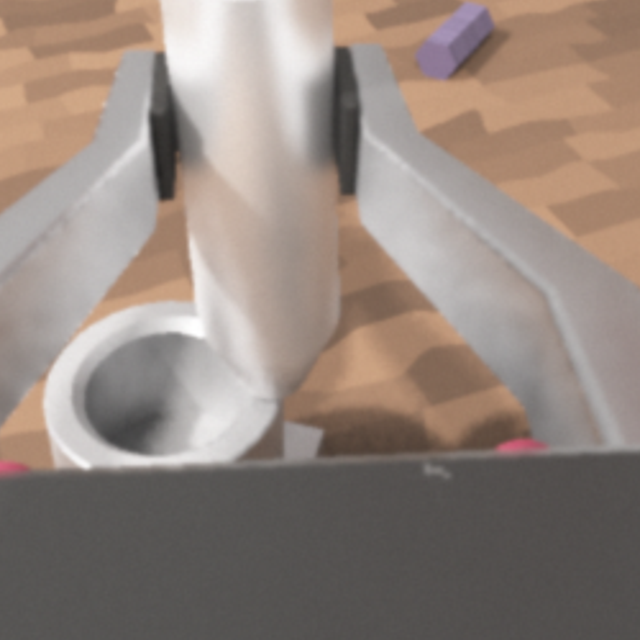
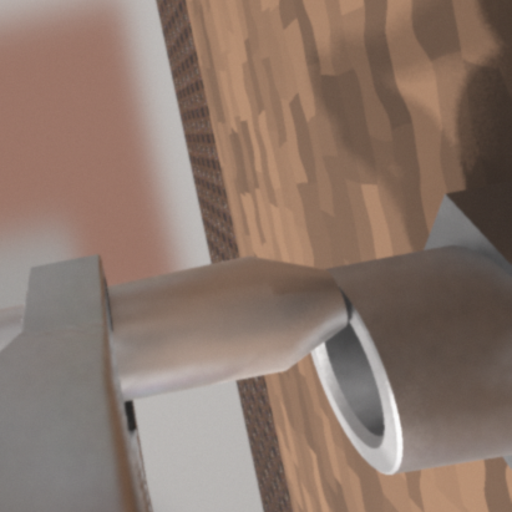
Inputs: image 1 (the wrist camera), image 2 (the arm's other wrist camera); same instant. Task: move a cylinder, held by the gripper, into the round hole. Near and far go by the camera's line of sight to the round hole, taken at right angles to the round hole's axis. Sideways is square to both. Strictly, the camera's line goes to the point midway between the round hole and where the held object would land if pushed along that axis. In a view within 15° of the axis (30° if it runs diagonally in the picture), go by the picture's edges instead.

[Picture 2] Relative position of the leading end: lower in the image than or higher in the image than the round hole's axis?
higher

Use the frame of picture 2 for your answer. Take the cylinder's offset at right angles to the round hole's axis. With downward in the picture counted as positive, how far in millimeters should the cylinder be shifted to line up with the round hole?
+12.0 mm

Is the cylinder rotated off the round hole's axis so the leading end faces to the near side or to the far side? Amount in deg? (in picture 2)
near side, 1.9°

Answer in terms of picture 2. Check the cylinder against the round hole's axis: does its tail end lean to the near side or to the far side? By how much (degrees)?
far side, 1.9°

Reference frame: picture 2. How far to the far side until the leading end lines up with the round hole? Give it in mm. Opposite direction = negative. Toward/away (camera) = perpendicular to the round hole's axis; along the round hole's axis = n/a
11.8

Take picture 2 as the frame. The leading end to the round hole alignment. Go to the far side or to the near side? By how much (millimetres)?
far side, 11.8 mm

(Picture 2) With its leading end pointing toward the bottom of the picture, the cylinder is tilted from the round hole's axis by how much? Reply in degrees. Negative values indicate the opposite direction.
-0.8
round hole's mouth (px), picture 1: (164,382)
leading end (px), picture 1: (273,373)
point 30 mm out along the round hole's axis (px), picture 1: (148,230)
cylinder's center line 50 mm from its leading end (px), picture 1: (253,96)
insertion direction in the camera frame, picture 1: [0.01, 0.83, 0.55]
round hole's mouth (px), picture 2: (342,365)
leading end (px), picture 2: (332,297)
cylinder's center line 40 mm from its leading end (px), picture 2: (121,340)
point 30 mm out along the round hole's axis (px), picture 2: (190,392)
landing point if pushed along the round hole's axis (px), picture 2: (339,296)
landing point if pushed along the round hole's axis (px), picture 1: (273,378)
